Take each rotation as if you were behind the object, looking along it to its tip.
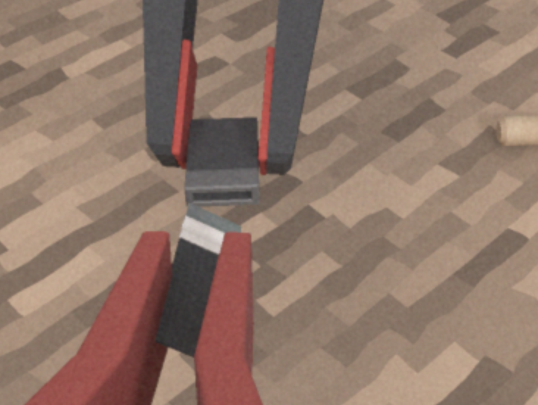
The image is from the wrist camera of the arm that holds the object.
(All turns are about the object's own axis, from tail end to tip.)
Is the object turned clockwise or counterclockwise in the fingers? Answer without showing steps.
clockwise
